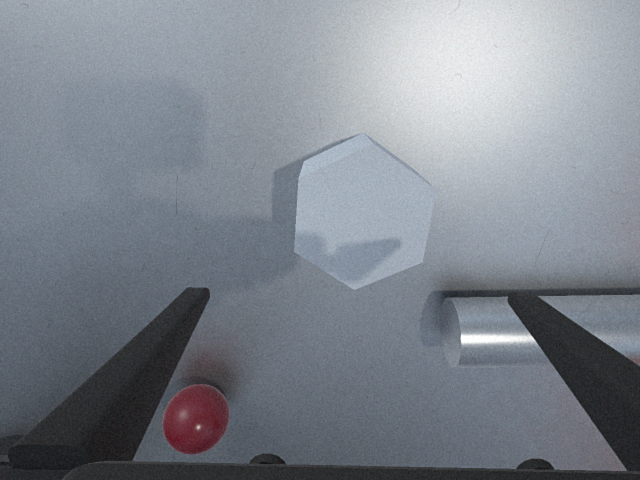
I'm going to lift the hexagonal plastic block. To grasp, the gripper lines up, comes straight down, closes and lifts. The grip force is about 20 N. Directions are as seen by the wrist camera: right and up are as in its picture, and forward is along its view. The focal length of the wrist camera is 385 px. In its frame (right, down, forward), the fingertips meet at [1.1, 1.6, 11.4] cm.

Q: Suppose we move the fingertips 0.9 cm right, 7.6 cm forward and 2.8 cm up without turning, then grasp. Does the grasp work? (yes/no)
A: yes
